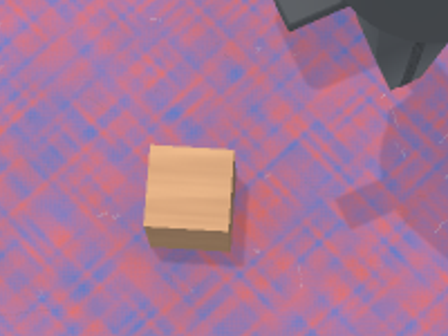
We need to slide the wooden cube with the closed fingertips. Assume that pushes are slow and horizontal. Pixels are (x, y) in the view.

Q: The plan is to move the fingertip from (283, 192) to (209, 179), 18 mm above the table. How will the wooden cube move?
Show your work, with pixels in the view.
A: In the view, it goes mostly left.
The center of mass is at (191, 199).
The push's line passes above the center of mass.
Pushing left, above the center of mass, turns it counterclockwise.
Answer: It slides, and turns counterclockwise by about 30° (seen from above).
